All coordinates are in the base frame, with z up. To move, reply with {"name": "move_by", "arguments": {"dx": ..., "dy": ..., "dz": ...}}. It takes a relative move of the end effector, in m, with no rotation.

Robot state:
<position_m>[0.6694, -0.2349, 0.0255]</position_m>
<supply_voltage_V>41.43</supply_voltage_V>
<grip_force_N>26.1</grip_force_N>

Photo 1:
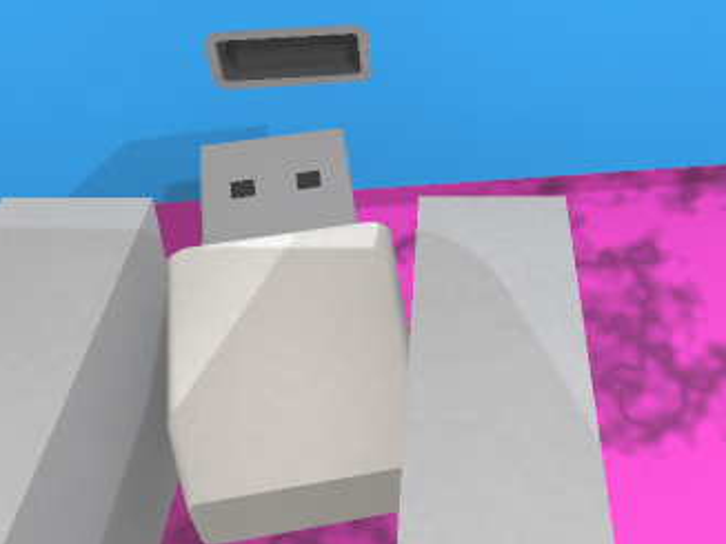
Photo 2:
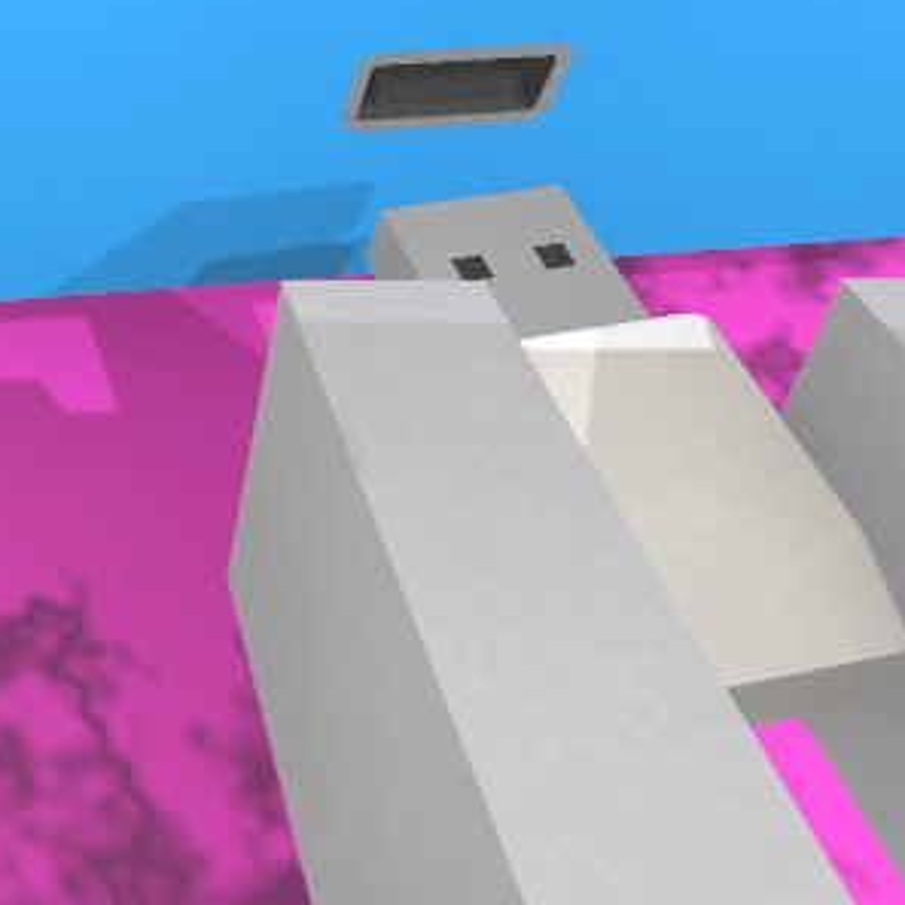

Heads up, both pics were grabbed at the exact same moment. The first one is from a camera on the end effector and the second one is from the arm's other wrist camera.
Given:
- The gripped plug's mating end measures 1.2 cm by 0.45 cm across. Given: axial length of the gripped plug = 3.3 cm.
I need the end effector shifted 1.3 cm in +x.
{"name": "move_by", "arguments": {"dx": 0.0130, "dy": 0.0000, "dz": 0.0000}}
